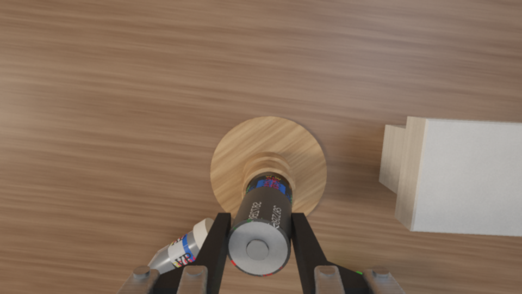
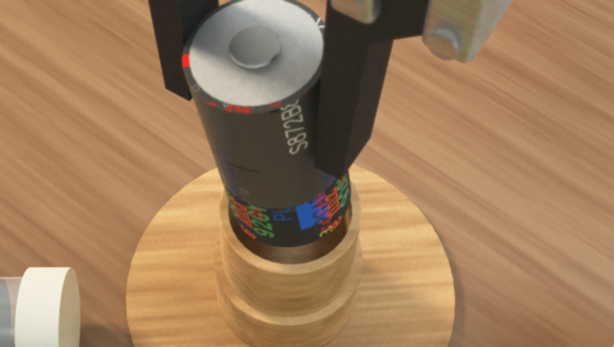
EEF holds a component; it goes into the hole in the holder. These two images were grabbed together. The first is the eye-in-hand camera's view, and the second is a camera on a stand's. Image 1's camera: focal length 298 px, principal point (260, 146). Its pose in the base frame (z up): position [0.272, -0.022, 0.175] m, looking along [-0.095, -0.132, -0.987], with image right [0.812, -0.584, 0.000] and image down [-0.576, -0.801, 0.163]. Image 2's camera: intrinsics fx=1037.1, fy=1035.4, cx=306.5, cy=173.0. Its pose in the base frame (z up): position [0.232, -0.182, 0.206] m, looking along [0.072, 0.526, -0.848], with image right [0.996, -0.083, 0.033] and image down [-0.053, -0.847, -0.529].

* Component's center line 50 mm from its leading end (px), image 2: (255, 50)
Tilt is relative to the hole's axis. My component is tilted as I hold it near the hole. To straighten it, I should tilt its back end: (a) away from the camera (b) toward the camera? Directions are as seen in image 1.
b
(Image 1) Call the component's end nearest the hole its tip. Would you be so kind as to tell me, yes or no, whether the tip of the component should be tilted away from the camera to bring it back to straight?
Yes
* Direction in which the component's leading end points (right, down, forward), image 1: [0.11, -0.24, 0.96]
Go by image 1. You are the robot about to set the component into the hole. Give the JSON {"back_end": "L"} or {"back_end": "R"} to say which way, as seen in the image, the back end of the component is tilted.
{"back_end": "L"}
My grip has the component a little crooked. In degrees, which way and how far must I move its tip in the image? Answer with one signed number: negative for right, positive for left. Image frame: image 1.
7°
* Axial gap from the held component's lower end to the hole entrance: 5.7 mm
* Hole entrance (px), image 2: (290, 209)
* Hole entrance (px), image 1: (269, 194)
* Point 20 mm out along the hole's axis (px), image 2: (292, 159)
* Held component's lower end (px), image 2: (290, 194)
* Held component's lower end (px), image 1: (268, 197)
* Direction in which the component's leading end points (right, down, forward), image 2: [0.11, 0.51, 0.85]
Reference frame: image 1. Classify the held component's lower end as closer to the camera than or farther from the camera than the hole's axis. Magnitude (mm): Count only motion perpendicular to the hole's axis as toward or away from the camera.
Closer, 0.4 mm
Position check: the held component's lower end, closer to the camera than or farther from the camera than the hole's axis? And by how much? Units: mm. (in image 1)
Closer, 0.4 mm
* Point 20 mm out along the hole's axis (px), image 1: (270, 207)
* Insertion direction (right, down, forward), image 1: [0.00, -0.16, 0.99]
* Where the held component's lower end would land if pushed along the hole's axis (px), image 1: (268, 193)
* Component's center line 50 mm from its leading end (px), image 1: (257, 248)
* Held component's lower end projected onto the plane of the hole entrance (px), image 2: (290, 207)
